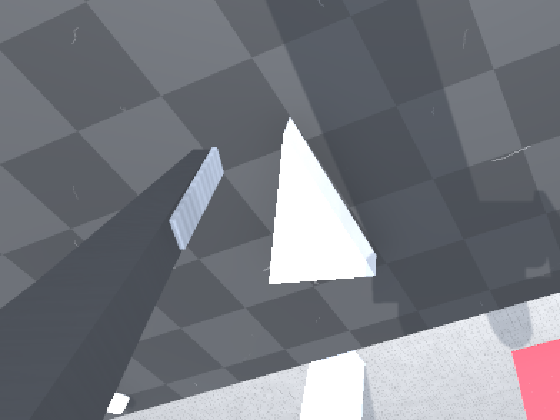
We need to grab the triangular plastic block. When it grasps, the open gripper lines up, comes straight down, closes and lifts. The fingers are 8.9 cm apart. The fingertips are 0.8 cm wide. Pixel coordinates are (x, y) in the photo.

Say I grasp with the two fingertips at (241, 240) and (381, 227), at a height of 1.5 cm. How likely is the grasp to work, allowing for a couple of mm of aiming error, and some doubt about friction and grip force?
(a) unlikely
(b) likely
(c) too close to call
c
